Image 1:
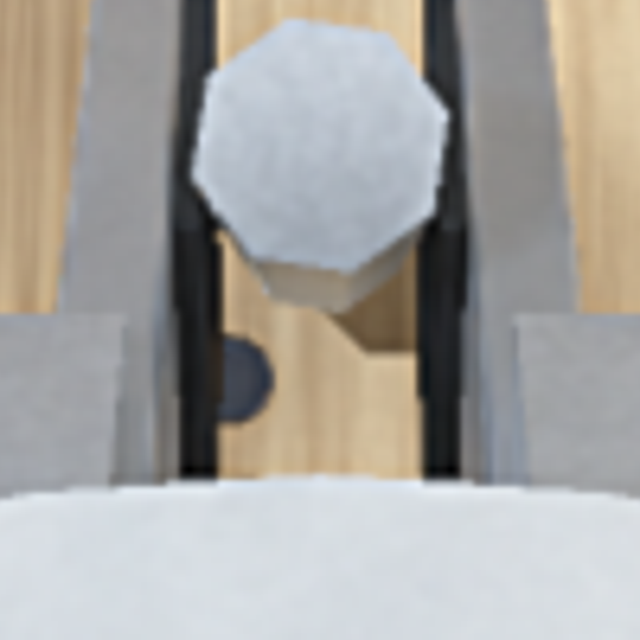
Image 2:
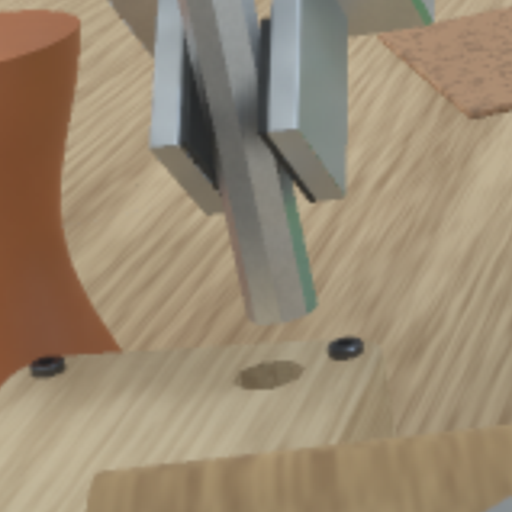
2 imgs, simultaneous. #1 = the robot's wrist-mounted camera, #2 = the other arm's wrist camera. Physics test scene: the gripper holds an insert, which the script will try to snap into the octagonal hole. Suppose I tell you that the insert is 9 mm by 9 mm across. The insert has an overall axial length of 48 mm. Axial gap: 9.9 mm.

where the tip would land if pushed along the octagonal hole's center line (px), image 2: [294, 378]
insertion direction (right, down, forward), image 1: [0.05, 0.18, 0.98]
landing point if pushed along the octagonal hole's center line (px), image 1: [328, 239]
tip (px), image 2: [282, 311]
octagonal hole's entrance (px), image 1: [401, 269]
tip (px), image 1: [320, 224]

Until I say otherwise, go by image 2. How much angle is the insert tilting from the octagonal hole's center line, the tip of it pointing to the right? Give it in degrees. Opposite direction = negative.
2

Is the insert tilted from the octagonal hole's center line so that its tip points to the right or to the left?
right

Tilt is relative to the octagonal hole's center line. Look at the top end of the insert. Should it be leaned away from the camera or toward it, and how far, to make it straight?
Toward the camera, 2 degrees
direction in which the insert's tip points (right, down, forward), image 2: [0.18, 0.95, 0.25]
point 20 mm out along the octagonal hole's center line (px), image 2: [244, 239]
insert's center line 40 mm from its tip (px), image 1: [320, 161]
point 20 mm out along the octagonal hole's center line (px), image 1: [393, 241]
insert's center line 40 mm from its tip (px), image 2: [221, 26]

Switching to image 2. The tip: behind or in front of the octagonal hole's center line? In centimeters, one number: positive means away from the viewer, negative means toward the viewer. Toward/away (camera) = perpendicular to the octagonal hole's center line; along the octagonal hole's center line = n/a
-0.30

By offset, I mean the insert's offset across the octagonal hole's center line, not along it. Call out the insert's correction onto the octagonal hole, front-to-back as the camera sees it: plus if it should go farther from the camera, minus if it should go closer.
+3.0 mm
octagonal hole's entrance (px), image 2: [268, 375]

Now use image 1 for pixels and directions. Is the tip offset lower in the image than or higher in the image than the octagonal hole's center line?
higher

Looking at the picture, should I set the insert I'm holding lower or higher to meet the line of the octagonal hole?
lower
